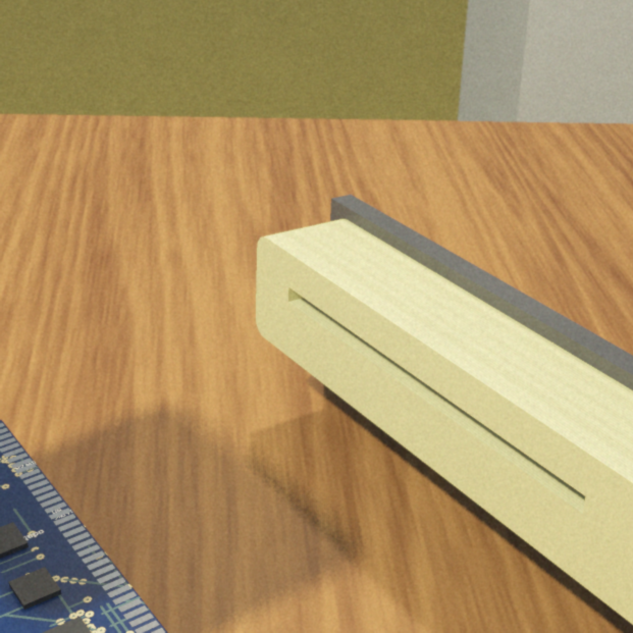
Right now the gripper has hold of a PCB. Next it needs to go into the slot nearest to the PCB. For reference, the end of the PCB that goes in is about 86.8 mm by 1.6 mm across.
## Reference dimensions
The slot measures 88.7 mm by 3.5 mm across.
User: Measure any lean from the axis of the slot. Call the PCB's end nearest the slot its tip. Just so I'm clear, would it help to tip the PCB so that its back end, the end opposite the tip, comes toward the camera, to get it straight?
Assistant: Yes

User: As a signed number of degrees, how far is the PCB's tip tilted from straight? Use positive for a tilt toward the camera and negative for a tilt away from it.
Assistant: +4°

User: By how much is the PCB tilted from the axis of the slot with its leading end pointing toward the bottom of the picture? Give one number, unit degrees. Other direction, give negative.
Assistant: -3

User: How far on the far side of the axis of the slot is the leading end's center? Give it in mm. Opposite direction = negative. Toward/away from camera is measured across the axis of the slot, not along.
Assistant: 14.5

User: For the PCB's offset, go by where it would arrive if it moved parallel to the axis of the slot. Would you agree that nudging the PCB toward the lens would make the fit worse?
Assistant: No

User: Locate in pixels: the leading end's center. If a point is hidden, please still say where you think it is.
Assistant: [94, 541]

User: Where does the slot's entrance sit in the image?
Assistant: [416, 385]

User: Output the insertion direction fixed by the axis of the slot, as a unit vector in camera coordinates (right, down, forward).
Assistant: [0.81, -0.20, 0.55]

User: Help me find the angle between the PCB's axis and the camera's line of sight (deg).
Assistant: 75 deg

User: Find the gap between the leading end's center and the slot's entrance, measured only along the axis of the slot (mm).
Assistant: 62.3 mm

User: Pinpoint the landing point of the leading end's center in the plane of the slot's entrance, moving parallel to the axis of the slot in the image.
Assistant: [390, 439]

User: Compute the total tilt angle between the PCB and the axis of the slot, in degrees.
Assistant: 5 deg
